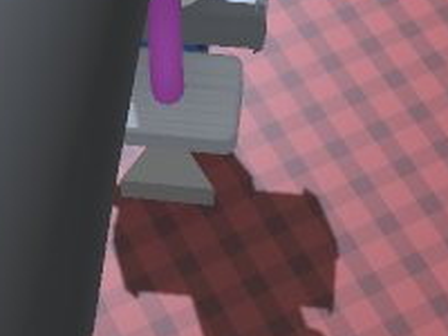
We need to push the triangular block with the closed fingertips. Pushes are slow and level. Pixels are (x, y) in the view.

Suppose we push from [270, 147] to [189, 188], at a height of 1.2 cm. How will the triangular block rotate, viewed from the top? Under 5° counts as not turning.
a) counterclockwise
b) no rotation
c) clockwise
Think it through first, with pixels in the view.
In the view, it goes mostly left.
The center of mass is at [167, 171].
The push's line passes below the center of mass.
Pushing left, below the center of mass, turns it clockwise.
Answer: c
